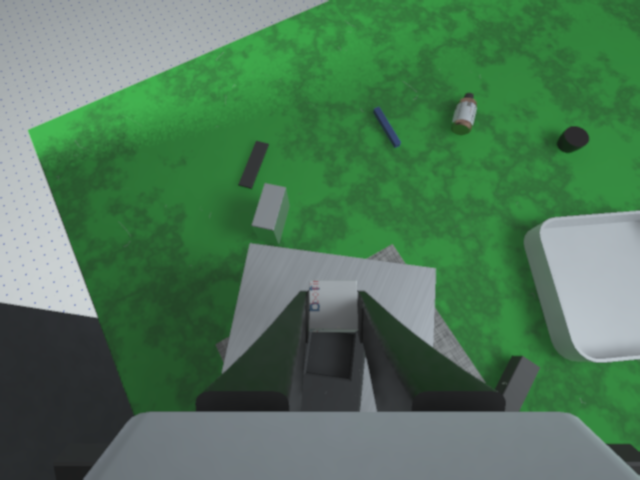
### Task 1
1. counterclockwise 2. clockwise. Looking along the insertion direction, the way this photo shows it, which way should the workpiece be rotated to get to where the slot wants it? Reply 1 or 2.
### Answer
2

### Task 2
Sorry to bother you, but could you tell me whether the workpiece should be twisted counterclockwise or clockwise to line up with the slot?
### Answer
Clockwise

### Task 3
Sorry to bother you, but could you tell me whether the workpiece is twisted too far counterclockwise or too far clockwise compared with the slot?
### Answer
Counterclockwise

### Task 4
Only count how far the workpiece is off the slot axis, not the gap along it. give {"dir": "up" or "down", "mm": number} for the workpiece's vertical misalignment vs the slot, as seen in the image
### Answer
{"dir": "up", "mm": 23.4}

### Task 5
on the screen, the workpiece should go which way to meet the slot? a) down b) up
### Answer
a

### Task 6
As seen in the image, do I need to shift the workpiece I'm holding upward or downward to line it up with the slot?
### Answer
downward
